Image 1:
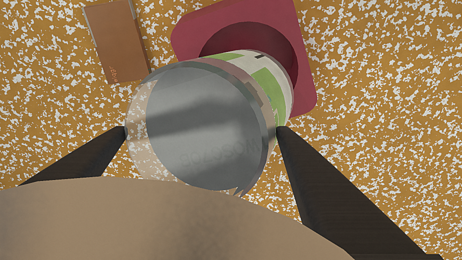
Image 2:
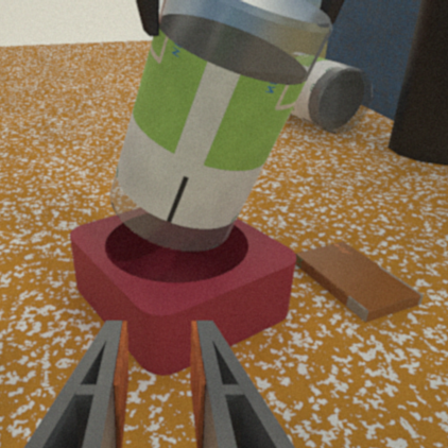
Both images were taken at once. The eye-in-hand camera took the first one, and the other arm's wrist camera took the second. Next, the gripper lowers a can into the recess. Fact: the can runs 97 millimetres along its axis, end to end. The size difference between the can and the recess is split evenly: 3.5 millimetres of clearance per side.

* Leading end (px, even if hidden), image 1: (247,96)
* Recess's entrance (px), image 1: (247,73)
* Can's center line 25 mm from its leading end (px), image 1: (237,103)
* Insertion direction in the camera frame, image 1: [0.00, -0.49, 0.87]
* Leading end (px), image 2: (170,211)
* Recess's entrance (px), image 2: (176,241)
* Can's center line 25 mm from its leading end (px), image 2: (187,166)
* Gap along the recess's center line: 10.2 mm
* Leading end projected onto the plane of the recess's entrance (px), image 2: (170,230)
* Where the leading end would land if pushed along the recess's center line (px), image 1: (246,90)
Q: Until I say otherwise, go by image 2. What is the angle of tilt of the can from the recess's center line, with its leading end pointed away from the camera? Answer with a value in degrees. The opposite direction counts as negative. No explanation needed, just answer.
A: 9
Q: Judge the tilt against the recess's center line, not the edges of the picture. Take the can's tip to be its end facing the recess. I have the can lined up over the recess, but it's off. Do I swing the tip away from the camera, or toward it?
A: Toward the camera.
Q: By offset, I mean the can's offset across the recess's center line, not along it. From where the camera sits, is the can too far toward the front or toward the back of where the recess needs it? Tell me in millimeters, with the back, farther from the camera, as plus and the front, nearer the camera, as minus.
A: +11.1 mm
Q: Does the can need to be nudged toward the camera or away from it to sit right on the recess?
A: Toward it
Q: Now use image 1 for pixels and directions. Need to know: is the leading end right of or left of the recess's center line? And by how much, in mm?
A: 1.4 mm left
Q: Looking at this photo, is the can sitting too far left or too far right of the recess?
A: It's sitting too far left.
